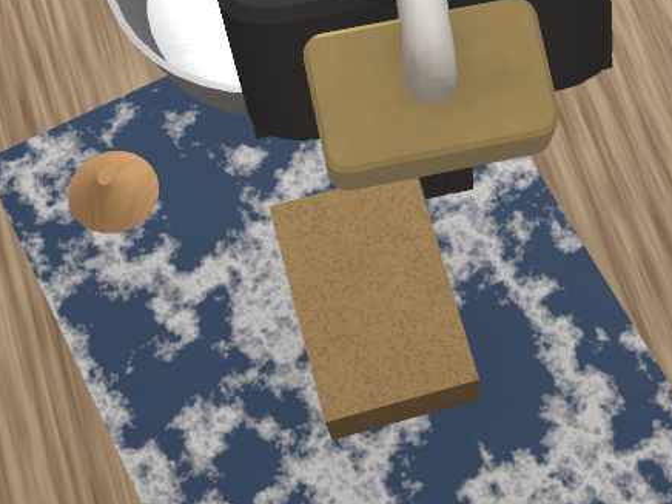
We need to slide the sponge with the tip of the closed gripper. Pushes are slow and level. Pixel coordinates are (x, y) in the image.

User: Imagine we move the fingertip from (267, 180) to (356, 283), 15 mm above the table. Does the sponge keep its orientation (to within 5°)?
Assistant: Yes
